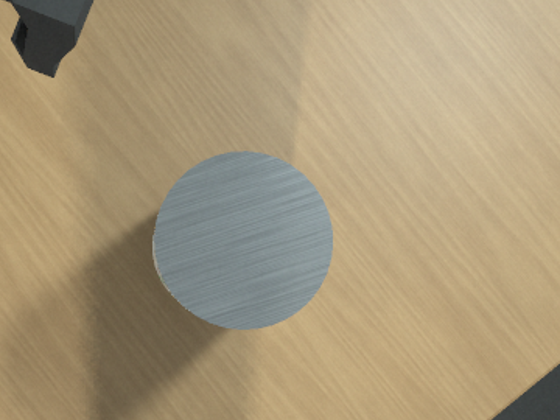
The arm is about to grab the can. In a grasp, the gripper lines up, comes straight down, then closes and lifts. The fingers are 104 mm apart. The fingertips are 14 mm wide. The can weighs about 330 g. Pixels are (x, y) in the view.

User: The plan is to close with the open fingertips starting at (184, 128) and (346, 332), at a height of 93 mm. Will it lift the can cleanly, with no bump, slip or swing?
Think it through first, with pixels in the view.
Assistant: Way in: clear.
The fingers overlap it by 29 mm from their tips.
Width at the pads: 64 mm
Once gripped, the pads press on it about 5° from head-on.
Weight: about 330 g
Center of mass: (229, 244), 12 mm horizontally from the middle of where it's gripped
The pads can hold that.
Answer: Yes.
